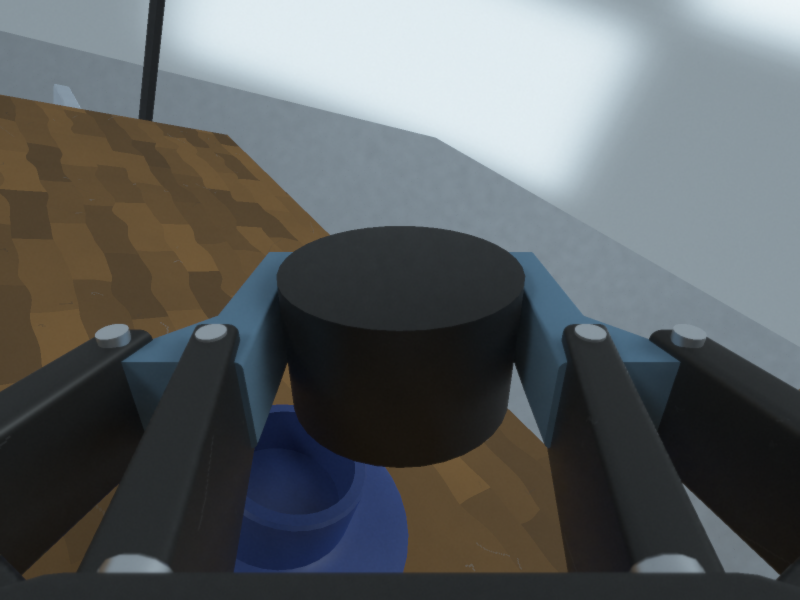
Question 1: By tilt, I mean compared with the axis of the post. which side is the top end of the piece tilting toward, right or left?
left
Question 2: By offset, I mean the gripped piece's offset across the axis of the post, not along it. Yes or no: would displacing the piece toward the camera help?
No
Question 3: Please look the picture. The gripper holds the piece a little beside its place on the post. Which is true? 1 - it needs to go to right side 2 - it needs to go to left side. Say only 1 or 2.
2
